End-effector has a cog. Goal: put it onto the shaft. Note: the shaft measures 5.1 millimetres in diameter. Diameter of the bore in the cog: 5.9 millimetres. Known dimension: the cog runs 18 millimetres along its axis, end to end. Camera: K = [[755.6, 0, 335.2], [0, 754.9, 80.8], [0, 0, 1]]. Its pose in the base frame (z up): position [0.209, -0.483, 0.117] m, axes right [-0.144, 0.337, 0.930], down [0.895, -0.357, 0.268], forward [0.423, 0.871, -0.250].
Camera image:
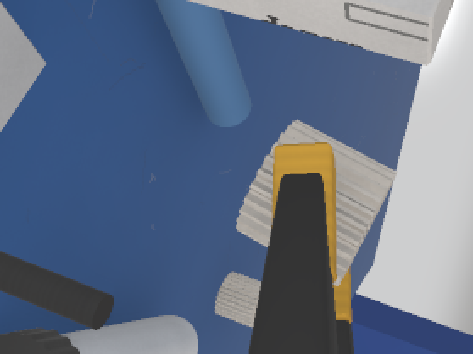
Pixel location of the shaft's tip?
[103, 312]
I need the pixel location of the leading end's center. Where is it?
[268, 174]
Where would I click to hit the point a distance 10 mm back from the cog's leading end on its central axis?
[322, 204]
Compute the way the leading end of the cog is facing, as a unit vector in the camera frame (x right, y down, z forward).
[-0.88, -0.45, 0.15]
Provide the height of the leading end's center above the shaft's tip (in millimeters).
11.7
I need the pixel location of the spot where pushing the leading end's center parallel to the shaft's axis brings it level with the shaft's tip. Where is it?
[204, 153]
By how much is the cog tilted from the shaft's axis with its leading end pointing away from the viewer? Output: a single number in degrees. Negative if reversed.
-8
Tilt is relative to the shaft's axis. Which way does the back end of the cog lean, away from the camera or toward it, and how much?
Away from the camera, 8 degrees.
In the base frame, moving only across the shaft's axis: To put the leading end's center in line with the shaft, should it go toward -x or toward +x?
+x
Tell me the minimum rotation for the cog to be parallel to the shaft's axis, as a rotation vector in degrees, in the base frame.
[0, -12, 0]
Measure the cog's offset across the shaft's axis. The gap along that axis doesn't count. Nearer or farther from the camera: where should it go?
nearer
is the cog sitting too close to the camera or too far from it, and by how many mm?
too far from the camera, 13.0 mm
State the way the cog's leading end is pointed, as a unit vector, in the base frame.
[-0.21, -0.01, -0.98]
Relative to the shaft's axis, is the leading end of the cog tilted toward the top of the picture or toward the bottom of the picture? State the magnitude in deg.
9° up
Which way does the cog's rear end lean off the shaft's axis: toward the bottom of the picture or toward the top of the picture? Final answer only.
Down
